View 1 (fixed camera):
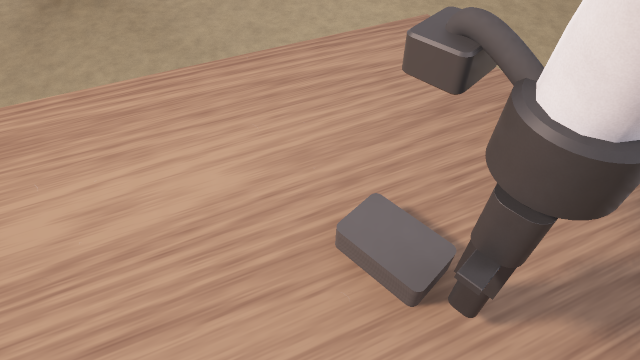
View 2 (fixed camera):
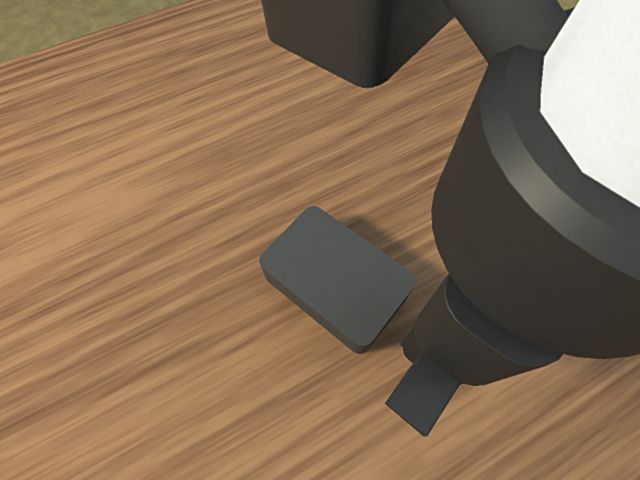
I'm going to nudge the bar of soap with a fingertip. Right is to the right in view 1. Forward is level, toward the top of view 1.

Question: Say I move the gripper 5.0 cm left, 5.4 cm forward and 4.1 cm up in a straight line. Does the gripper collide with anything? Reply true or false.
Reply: false
